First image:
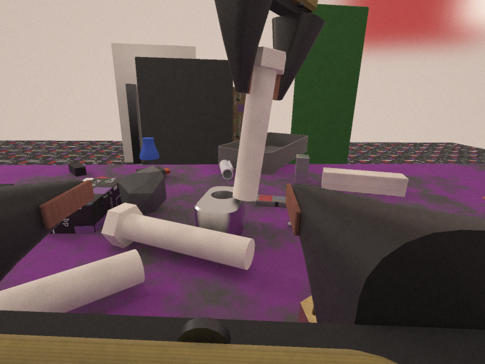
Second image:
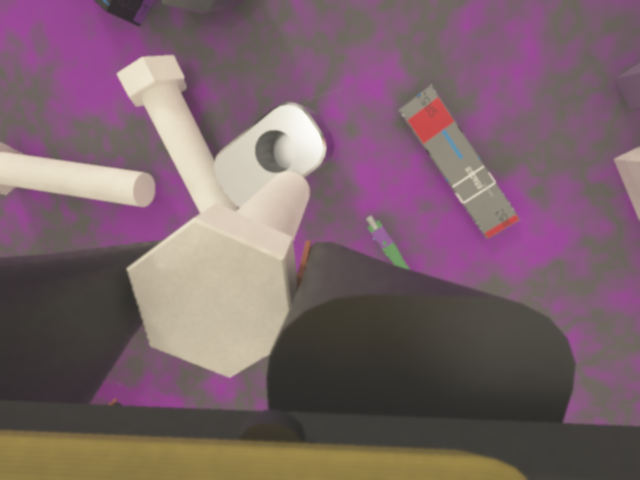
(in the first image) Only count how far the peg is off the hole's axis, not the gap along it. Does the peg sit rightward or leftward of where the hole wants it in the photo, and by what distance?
Rightward, 17.4 mm
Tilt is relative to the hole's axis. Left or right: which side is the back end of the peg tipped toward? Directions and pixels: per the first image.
Right
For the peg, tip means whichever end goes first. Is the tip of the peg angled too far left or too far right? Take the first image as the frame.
Too far left
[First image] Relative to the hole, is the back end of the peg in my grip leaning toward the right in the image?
Yes
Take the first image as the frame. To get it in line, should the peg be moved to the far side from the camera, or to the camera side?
To the far side from the camera, 8.7 mm.
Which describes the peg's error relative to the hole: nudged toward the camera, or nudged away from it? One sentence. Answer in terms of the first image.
It's nudged toward the camera.
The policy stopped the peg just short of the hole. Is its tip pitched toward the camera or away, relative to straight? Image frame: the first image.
Its tip is pitched toward the camera.
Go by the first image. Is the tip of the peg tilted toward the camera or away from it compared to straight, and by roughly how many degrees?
Toward the camera, 3°
